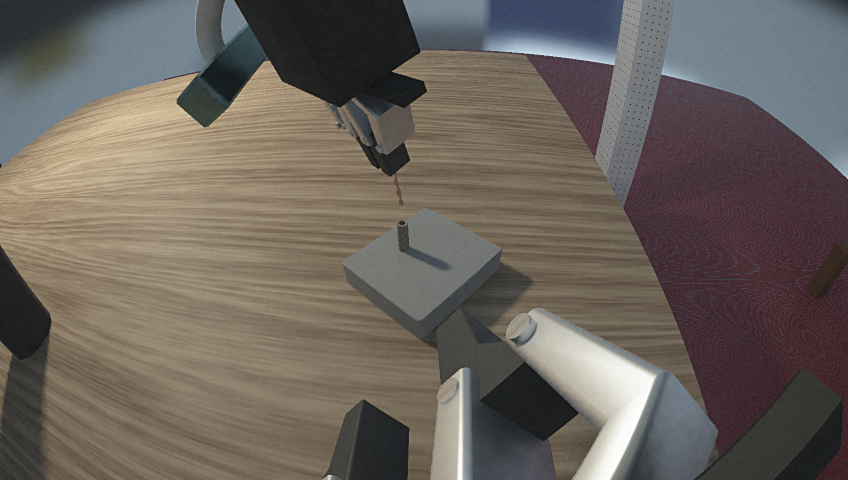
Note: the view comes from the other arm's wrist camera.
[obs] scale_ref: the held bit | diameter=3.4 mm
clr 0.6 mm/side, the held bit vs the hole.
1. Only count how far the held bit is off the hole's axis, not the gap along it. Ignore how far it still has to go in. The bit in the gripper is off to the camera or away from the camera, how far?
To the camera, 4 mm.
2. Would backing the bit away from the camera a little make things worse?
No
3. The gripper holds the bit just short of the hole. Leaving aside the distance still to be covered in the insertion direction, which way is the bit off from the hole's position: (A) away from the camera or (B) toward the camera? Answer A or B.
B
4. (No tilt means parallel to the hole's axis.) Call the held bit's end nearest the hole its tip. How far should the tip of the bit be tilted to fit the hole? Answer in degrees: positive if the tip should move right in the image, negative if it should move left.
-6.6°
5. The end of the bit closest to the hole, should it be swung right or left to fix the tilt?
It should be swung left.
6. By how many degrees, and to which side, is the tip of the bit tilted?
6.6° to the right
